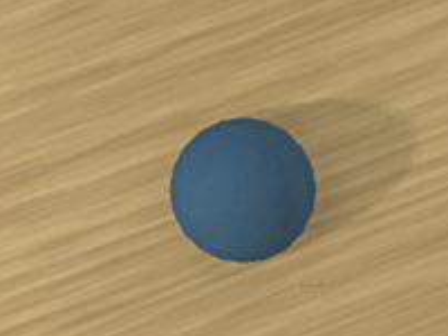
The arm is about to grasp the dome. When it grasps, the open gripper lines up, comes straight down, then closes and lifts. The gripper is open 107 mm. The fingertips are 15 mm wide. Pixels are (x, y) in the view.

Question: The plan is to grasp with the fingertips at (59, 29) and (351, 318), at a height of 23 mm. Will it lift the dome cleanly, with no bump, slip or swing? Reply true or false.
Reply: false
